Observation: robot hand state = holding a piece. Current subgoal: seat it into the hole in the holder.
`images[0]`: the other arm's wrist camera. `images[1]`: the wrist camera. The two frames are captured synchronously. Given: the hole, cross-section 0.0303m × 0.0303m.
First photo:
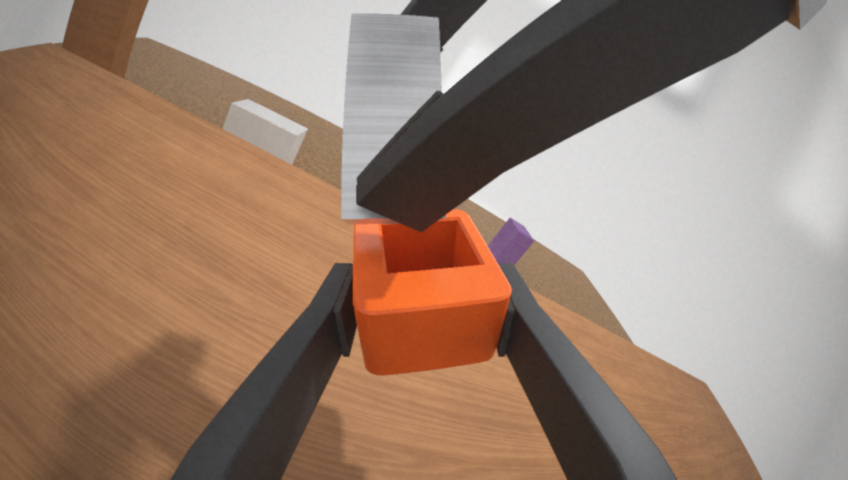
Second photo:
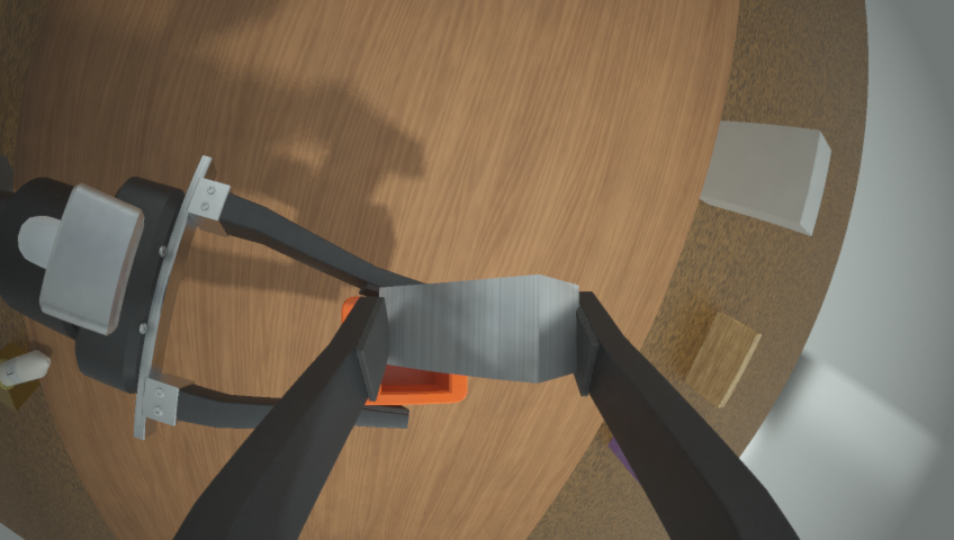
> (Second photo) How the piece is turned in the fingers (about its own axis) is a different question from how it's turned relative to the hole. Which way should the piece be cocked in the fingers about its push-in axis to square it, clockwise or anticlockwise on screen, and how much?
anticlockwise, 4°
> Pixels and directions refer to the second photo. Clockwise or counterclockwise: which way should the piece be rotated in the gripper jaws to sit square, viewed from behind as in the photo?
Counterclockwise
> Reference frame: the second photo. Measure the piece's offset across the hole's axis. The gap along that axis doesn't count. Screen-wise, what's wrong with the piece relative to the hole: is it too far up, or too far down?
It's too far up on the screen.
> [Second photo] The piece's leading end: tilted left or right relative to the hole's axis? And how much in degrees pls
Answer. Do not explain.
Left, 33°
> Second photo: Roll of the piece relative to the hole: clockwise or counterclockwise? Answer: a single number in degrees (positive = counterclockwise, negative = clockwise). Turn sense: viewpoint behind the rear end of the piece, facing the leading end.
0
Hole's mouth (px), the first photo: (426, 241)
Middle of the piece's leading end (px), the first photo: (390, 221)
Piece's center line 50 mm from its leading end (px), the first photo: (390, 74)
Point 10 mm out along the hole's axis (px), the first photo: (427, 215)
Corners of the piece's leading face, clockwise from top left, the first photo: (341, 219), (445, 217), (427, 223), (347, 224)
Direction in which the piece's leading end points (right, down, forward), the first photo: [0.02, 1.00, 0.00]
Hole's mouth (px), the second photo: (416, 357)
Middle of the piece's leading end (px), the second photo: (406, 326)
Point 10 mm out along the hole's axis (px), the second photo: (420, 358)
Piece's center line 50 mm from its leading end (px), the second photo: (514, 328)
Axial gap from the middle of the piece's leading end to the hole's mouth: 12.4 mm
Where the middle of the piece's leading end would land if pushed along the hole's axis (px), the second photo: (401, 327)
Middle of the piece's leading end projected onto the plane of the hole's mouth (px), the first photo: (391, 254)
